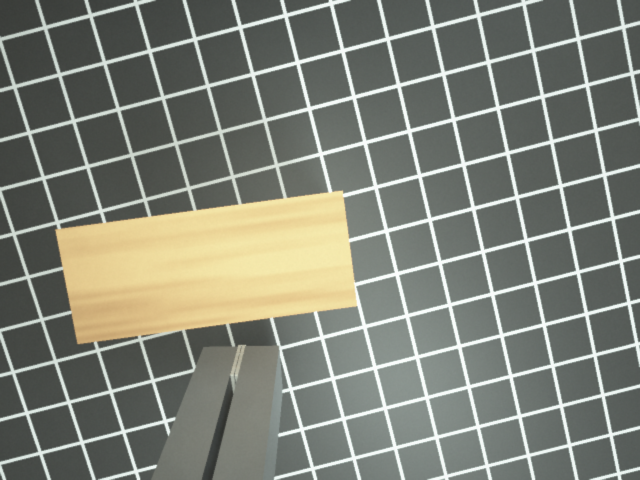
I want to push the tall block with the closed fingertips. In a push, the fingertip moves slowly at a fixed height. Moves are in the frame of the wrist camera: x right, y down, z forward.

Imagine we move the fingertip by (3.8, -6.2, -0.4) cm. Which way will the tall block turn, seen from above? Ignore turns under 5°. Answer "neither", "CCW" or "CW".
CCW

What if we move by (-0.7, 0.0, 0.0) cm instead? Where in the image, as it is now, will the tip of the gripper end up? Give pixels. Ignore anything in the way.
(228, 368)

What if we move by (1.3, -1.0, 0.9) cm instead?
(280, 337)

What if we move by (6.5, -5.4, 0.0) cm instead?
(409, 229)

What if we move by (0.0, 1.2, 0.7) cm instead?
(248, 391)
